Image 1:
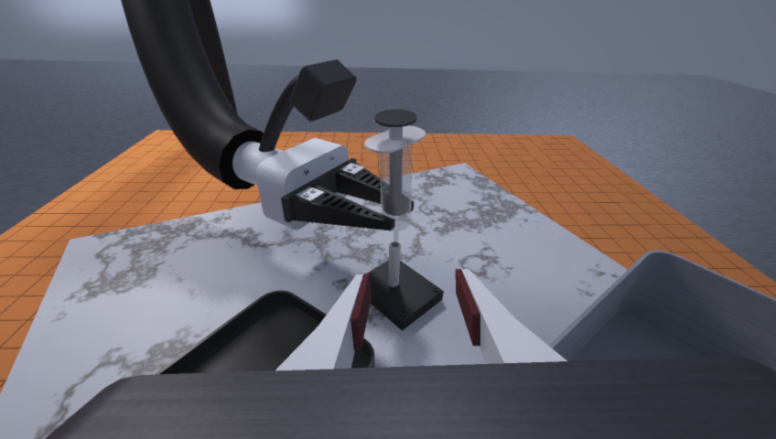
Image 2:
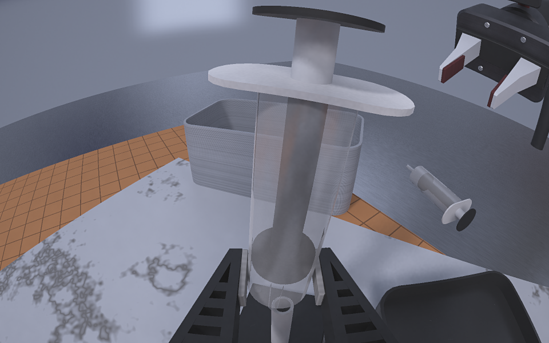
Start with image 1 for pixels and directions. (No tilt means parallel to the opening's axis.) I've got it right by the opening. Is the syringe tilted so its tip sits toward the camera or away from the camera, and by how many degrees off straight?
Tip away from the camera, 4.1°
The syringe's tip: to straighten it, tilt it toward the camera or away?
Toward, by 4.1°.
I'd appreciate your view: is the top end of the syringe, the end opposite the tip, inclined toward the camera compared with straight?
Yes
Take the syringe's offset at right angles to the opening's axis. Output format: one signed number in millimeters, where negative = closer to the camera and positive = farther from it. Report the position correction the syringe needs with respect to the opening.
-4.6
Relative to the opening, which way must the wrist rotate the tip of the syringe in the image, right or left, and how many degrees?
Left, 2.5 degrees
